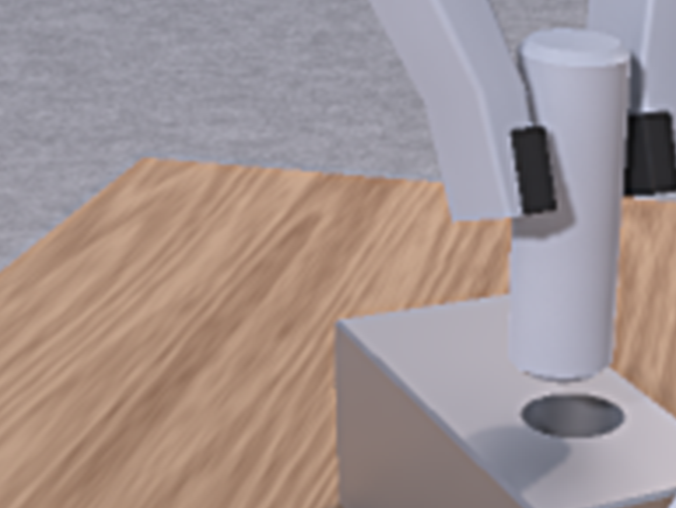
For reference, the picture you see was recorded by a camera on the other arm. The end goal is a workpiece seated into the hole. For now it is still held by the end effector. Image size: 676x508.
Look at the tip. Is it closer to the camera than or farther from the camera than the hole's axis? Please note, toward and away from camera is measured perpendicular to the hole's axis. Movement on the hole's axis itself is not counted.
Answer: Closer

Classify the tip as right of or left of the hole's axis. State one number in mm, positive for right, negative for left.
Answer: -2.9

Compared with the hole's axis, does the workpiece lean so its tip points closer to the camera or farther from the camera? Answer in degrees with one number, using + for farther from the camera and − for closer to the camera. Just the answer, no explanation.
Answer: 1

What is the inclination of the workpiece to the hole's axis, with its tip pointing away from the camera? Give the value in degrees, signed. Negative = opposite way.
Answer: 1

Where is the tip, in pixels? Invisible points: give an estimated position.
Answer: [560, 364]

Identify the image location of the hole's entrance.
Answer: [573, 415]

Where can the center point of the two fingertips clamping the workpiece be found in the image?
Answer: [572, 205]

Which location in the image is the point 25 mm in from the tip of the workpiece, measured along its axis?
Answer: [565, 242]

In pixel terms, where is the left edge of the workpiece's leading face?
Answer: [517, 362]

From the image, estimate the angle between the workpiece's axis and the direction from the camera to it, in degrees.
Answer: 65

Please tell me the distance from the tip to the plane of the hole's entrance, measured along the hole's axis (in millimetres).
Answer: 11.9

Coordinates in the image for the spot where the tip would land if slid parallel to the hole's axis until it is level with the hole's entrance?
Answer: [558, 420]

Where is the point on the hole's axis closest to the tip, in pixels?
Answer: [575, 359]

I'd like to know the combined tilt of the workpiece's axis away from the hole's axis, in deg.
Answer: 1
